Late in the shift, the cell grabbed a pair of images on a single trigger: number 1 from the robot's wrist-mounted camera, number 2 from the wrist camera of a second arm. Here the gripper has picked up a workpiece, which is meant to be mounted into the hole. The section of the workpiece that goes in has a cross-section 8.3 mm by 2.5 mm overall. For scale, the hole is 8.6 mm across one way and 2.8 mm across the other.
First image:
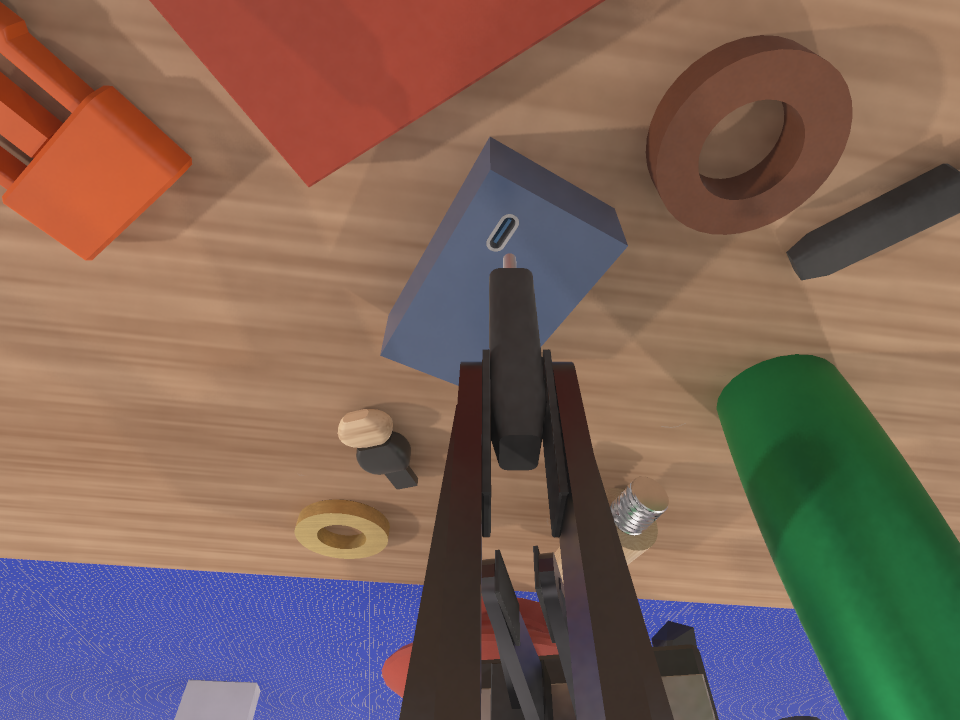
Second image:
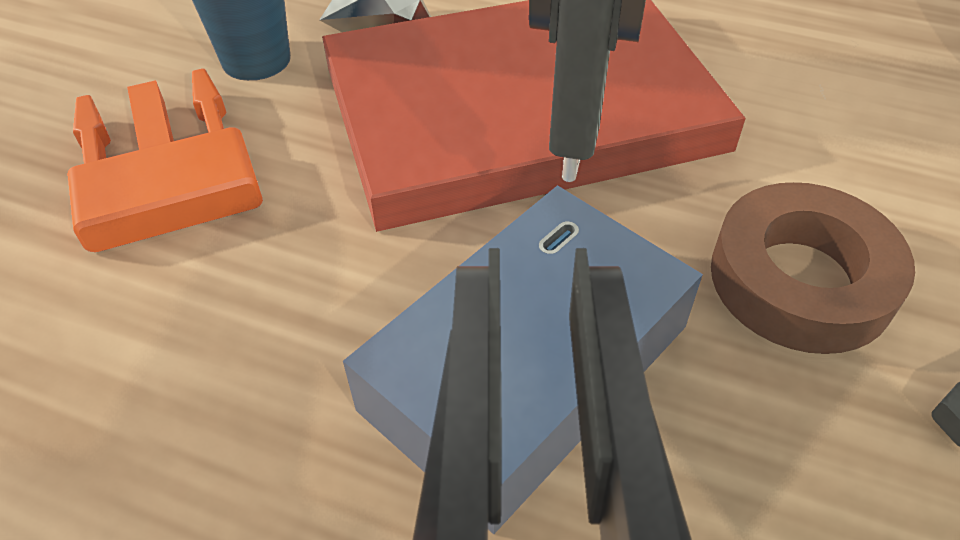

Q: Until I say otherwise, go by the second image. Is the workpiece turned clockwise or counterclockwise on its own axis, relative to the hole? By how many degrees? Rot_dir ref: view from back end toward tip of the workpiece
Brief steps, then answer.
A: Across its tip, its midline runs from (564,166) to (578,168)
Matched to the hole, that would run from (566,164) to (576,170)
So it's rolled about 30° counterclockwise
Answer: counterclockwise, 30°
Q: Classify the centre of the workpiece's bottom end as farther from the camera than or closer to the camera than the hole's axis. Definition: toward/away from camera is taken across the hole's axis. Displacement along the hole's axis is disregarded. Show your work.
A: The second image: tip at (571,167), hole at (558,237)
The first image: tip at (509,270), hole at (502,233)
Let g be the gap along the axis, d the offset away from the second image's camera, and s the offset to the right in the second image
s ≈ 1.0 mm
In the second image it looks 13.1 mm out along the axis: 0.67 g + 0.74 d = 13.1
In the first image it looks 7.3 mm out along the axis: 0.5 g - 0.86 d - 0.02 s = 7.3
Solving: g = 17.6 mm, d = 1.7 mm
Answer: farther
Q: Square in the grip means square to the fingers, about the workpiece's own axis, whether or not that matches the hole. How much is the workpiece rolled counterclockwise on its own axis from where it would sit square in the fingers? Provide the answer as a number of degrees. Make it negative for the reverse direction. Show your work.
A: Across its tip, its midline runs from (564,166) to (578,168)
Square in the fingers, that would run from (564,166) to (578,168)
So it's rolled about 0°
Answer: 0
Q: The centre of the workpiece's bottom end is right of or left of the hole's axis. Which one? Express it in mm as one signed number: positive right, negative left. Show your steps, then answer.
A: Tip at (571,167), hole at (558,237)
Gap along the axis ≈ 17.5 mm
Pushed straight in, it lands at (564,231)
Its miss has a component of 5.1 px right
Scale that way ≈ 5.0 px/mm
Offset = 5.1 / 5.0 = 1.0 mm
Answer: 1.0
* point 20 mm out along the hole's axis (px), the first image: (504,286)
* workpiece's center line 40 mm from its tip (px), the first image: (518,430)
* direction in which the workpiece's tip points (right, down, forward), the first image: [0.00, -0.69, 0.72]
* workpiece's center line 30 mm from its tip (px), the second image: (586,24)
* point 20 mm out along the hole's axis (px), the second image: (566,163)
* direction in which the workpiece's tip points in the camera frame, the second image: [0.00, 0.64, 0.77]
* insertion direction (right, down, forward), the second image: [0.00, 0.64, 0.77]
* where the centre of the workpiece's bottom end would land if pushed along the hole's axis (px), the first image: (506,225)
